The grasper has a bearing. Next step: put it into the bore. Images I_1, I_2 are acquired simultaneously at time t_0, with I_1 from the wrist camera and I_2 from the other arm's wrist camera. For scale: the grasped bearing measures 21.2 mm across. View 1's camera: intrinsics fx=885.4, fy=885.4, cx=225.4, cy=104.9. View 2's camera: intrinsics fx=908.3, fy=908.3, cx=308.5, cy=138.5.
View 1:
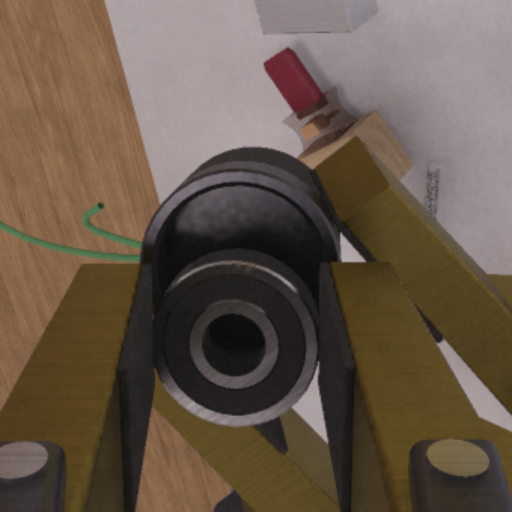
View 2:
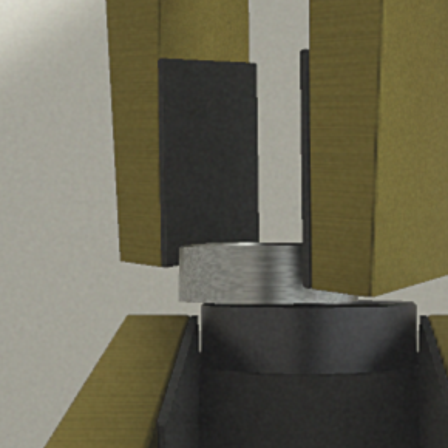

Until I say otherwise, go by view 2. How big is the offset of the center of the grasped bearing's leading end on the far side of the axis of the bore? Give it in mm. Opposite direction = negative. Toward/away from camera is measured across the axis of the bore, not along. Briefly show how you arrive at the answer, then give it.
View 2: leading end at [268, 300], bore at [308, 301]
View 1: leading end at [238, 328], bore at [239, 270]
Let g be the gap along the axis, d the offset away from view 2's camera, and s the offset to the right in view 2
s ≈ -4.9 mm
In view 2 it looks 0.1 mm out along the axis: 1.0 g + 0.02 d = 0.1
In view 1 it looks 2.7 mm across the axis (right is positive): -0.87 d + 0.49 s = 2.7
Solving: g = 0.2 mm, d = -5.9 mm
Answer: -5.9
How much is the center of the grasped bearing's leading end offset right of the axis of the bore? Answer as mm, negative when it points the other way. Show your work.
Leading end at [268, 300], bore at [308, 301]
Gap along the axis ≈ 0.2 mm
Pushed straight in, it lands at [268, 302]
Its miss has a component of 40.2 px left
Scale that way ≈ 8.22 px/mm
Offset = 40.2 / 8.22 = 4.9 mm
Answer: -4.9
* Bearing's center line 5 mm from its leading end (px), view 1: [234, 341]
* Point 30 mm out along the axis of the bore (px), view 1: [207, 350]
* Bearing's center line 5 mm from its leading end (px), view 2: [268, 258]
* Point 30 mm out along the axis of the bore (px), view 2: [308, 67]
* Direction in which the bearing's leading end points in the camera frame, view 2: [0.00, 0.99, -0.15]
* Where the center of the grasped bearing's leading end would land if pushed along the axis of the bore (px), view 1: [239, 327]
